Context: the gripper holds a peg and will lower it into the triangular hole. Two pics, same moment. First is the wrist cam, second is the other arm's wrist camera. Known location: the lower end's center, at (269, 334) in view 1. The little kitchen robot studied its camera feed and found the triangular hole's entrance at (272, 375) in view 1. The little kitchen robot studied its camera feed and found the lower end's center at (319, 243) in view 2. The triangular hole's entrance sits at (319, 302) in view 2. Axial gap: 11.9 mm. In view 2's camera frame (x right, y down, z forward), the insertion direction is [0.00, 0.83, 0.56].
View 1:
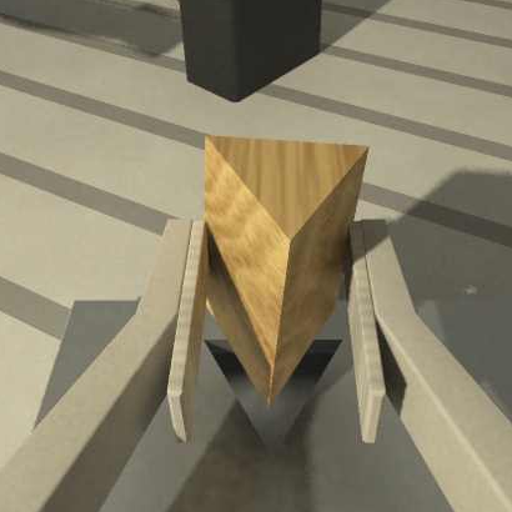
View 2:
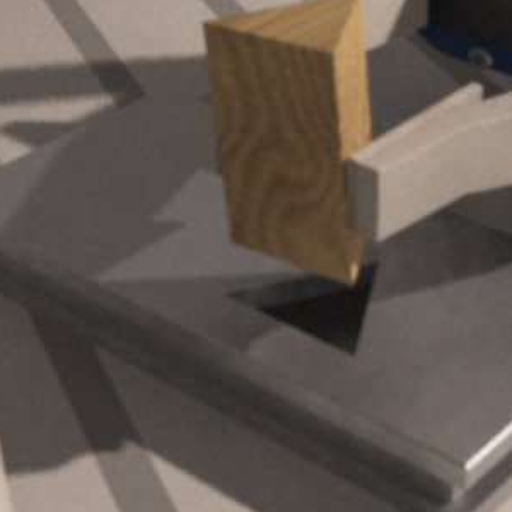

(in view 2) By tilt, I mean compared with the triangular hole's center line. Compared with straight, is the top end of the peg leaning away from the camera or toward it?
Away

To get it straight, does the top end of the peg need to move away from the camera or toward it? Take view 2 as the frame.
Toward

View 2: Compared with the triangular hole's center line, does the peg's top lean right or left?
Left

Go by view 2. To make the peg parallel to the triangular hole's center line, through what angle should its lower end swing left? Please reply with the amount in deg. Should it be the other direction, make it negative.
4

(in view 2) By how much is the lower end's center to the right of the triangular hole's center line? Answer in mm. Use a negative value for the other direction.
0.2

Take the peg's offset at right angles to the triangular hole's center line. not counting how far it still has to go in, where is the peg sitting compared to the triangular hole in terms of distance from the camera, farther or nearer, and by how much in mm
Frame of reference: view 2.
nearer, 0.7 mm
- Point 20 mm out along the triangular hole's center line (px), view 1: (272, 306)
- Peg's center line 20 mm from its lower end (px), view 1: (278, 255)
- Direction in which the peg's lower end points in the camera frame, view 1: [-0.08, 0.80, 0.60]
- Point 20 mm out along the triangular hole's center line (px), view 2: (317, 197)
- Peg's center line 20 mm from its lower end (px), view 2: (309, 129)
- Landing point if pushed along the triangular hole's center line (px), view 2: (320, 305)
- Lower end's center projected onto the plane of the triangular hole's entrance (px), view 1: (269, 373)
